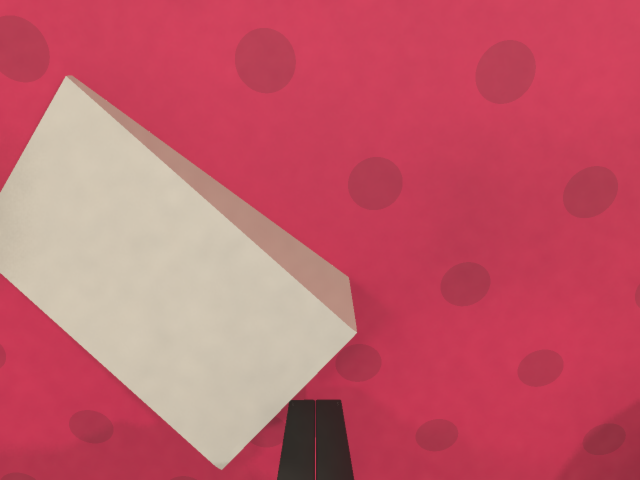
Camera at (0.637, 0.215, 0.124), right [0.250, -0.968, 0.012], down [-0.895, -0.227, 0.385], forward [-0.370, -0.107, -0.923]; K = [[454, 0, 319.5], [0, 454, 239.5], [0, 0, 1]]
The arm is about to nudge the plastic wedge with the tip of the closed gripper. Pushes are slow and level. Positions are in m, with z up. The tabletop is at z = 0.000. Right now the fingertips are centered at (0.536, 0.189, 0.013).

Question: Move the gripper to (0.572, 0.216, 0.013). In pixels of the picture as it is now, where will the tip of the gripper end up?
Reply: (255, 297)

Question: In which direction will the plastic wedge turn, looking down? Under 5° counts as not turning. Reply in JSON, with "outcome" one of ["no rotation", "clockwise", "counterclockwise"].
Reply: {"outcome": "counterclockwise"}
